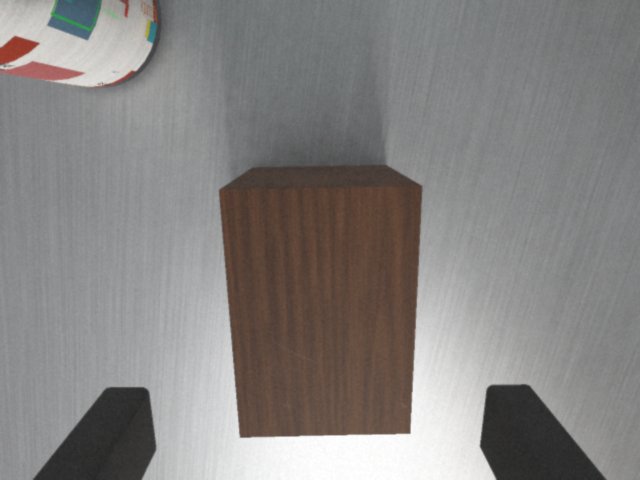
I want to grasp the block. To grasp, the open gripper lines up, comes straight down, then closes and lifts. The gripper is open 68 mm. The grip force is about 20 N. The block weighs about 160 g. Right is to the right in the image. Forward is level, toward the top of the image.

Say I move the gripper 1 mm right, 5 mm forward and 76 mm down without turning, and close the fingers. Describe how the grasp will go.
It's held firmly, and lifts cleanly.
